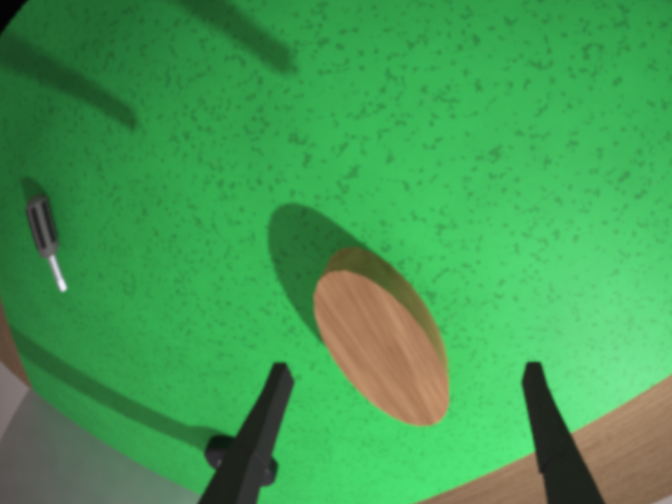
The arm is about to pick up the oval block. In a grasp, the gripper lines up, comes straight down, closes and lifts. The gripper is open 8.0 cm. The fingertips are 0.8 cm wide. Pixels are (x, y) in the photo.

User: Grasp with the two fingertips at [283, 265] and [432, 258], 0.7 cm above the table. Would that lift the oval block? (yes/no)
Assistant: no
